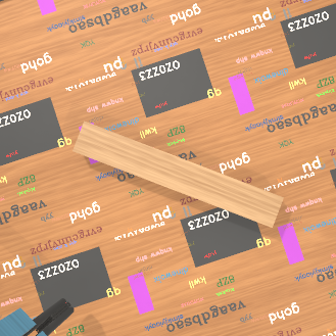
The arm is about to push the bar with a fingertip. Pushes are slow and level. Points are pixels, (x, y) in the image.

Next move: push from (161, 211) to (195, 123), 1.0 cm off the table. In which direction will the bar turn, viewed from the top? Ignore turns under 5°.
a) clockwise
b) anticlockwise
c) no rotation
a
